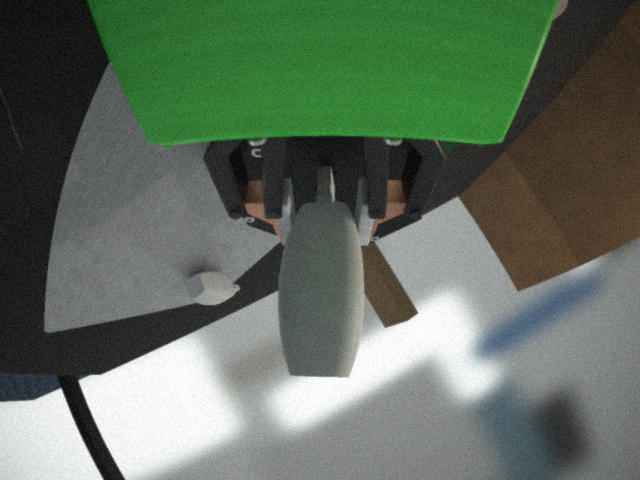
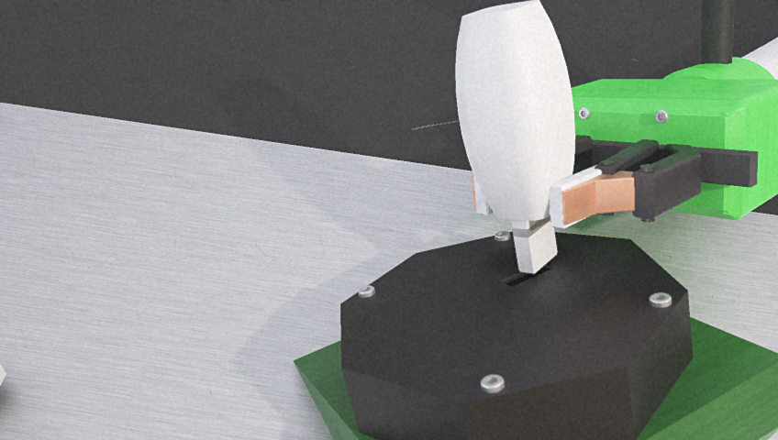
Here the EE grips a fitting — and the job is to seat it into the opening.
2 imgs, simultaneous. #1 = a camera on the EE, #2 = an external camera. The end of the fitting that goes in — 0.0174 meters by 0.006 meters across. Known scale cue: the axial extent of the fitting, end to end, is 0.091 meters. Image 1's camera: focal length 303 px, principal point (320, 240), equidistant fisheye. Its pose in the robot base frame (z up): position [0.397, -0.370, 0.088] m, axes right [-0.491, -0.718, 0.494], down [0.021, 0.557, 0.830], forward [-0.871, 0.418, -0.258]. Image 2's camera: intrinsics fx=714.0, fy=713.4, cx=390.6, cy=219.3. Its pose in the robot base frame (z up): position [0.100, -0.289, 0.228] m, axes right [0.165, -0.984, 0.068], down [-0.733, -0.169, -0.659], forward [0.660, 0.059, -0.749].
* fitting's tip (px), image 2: (538, 262)
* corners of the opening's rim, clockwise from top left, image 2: (502, 280), (540, 263), (551, 268), (512, 285)
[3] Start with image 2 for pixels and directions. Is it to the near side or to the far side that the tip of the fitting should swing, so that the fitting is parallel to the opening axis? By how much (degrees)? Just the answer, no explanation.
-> 0 degrees
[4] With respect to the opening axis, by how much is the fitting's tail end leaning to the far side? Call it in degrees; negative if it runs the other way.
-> 0
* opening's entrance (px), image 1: (324, 181)
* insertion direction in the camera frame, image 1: [0.03, -0.89, 0.45]
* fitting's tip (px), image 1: (326, 177)
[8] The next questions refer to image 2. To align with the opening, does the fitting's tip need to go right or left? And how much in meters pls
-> 0.0048 m left
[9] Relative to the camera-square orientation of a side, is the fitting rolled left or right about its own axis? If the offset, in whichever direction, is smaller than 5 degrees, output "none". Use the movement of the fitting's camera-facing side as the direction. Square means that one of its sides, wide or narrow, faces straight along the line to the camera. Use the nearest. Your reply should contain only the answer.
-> left
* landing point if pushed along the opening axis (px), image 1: (326, 173)
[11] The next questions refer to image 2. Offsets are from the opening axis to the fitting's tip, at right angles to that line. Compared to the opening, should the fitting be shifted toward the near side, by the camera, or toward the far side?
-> Toward the near side, 3.9 mm.
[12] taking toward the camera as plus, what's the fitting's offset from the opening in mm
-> -3.9 mm
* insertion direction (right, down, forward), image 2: [0.20, 0.92, 0.33]
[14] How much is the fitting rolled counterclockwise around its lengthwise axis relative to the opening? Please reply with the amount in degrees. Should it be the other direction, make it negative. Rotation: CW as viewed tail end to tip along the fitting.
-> 23
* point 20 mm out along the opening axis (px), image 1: (323, 215)
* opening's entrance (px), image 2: (526, 274)
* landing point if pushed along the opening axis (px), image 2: (539, 267)
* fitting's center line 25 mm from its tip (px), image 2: (529, 198)
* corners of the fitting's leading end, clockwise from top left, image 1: (318, 166), (330, 165), (334, 186), (323, 187)
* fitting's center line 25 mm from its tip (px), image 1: (325, 221)
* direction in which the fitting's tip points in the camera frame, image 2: [0.20, 0.92, 0.33]
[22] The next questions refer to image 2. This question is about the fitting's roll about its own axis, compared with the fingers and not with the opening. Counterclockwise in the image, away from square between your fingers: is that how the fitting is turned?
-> Yes
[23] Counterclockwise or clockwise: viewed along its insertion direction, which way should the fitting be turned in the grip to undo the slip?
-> It should be turned clockwise in the grip.
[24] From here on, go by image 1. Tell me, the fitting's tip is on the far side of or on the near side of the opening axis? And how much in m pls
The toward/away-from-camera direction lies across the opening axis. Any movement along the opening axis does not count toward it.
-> 0.0061 m to the near side
